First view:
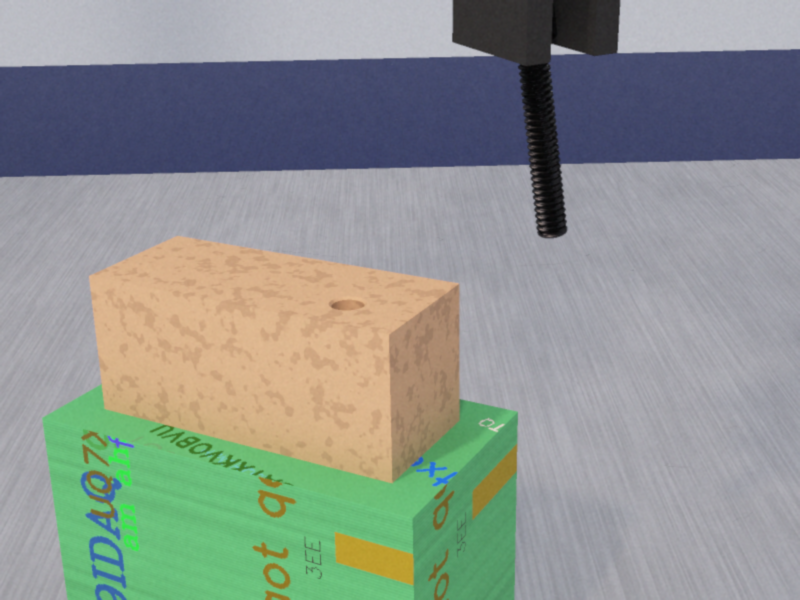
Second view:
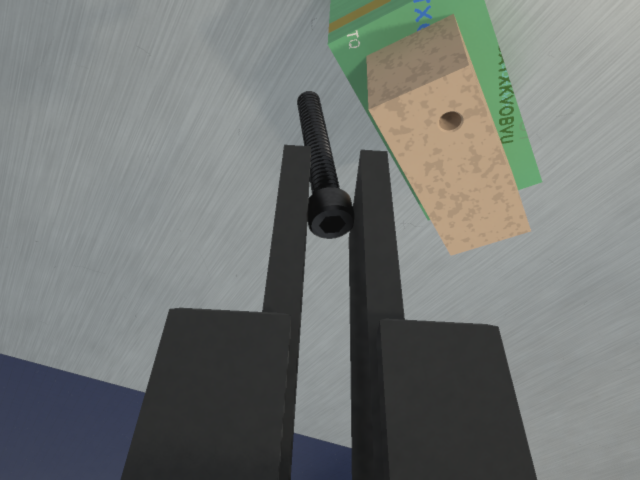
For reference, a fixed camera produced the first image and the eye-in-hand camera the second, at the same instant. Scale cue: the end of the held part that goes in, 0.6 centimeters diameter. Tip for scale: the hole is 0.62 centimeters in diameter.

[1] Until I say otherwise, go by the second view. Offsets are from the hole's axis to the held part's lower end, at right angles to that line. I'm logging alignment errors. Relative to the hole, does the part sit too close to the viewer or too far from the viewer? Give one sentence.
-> It sits too close to the viewer.

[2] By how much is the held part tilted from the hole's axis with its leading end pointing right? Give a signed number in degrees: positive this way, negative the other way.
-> -9

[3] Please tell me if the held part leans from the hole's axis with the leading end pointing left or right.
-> Left

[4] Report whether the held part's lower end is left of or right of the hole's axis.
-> Left
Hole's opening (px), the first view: [347, 303]
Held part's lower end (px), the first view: [552, 232]
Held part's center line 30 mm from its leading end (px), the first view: [535, 81]
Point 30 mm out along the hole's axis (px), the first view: [342, 145]
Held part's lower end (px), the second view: [308, 100]
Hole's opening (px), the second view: [450, 122]
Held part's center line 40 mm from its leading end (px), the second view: [329, 212]
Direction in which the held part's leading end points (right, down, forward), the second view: [-0.13, -0.73, 0.67]
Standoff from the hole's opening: 9.6 mm
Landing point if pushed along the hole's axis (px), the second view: [310, 80]
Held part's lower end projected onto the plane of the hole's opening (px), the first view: [551, 279]
